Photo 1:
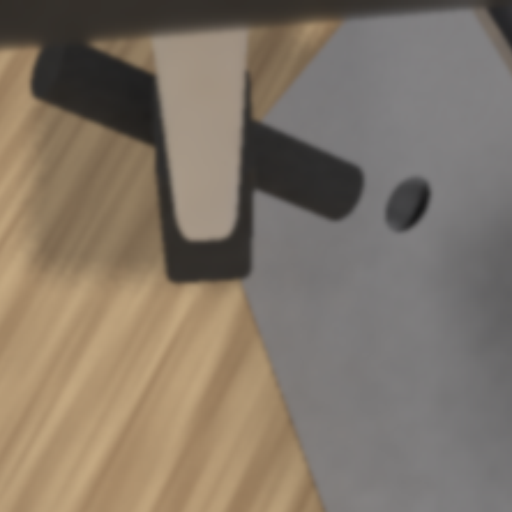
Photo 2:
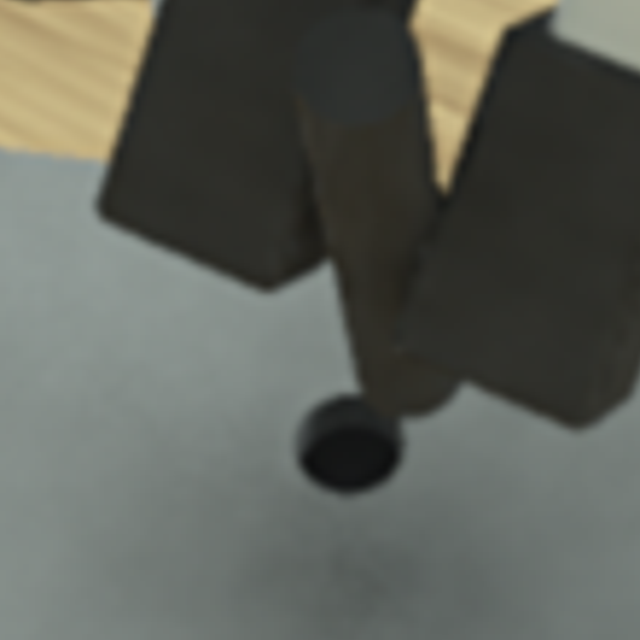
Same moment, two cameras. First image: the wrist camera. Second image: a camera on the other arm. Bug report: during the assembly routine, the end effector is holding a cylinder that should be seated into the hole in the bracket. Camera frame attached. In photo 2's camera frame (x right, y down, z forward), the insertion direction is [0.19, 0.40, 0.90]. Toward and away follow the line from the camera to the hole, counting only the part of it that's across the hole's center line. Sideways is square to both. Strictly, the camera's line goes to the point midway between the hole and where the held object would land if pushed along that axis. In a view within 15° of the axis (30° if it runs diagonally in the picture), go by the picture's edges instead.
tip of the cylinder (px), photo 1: [343, 193]
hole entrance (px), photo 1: [407, 204]
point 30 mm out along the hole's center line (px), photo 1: [183, 92]
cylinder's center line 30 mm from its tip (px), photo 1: [78, 78]
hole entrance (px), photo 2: [349, 444]
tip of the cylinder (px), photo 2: [409, 368]
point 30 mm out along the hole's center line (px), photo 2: [324, 173]
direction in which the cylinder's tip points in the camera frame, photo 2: [0.24, 0.35, 0.91]
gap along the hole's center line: 10.8 mm
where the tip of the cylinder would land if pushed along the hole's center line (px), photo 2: [414, 457]
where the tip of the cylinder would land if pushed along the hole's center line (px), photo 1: [417, 229]
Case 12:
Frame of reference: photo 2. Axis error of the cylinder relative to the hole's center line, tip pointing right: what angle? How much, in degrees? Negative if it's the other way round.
3
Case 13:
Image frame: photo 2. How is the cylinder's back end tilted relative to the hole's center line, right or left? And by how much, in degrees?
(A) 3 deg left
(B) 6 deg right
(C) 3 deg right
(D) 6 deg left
A
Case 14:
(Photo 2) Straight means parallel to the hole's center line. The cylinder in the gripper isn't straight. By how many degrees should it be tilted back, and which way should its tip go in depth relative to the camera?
3°, tip toward the camera
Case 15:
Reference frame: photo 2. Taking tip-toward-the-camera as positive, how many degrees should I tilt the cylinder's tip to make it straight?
3 degrees
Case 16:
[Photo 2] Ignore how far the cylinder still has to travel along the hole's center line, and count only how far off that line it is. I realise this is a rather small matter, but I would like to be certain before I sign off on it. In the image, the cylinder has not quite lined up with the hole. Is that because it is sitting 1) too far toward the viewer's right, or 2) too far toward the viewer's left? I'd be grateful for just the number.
1
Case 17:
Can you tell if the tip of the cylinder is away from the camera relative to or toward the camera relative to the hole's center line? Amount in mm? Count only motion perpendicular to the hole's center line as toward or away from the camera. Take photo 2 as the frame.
toward, 1.0 mm
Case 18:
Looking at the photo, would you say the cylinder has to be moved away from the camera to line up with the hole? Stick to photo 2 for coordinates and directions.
Yes
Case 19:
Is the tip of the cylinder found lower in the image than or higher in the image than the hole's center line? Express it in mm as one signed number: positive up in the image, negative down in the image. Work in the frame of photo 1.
-1.7
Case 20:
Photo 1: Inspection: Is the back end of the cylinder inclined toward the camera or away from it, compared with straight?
The back end is inclined 3° away from the camera.
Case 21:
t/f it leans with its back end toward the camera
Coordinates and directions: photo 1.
false
